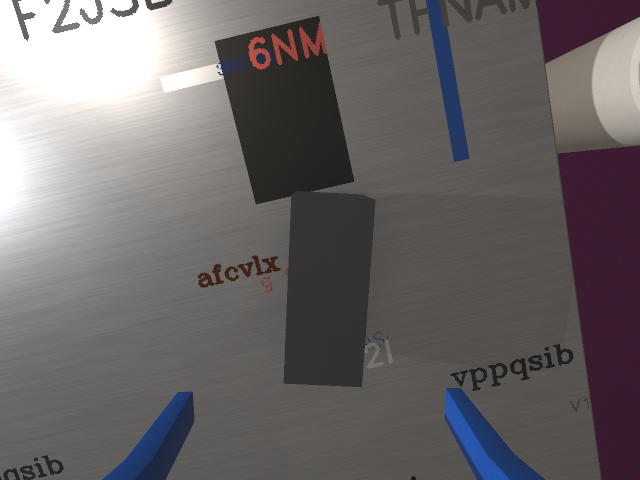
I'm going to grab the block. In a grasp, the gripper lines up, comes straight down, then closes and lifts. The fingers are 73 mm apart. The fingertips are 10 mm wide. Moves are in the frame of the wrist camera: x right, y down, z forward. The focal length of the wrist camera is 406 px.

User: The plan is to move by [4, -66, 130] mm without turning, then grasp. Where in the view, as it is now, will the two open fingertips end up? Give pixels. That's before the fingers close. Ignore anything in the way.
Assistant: [267, 212] and [386, 210]

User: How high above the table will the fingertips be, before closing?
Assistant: 36 mm

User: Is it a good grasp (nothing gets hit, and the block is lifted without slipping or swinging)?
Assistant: Yes.

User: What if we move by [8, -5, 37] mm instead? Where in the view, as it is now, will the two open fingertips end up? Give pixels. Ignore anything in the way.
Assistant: [244, 353] and [435, 350]

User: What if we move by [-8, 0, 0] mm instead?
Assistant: [167, 407] and [418, 403]

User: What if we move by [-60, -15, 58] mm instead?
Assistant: [98, 317] and [266, 315]

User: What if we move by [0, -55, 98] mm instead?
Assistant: [251, 227] and [388, 226]

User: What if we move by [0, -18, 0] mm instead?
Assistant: [193, 345] and [444, 342]

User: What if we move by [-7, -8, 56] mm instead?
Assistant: [217, 335] and [387, 333]

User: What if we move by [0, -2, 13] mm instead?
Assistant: [206, 383] and [432, 380]
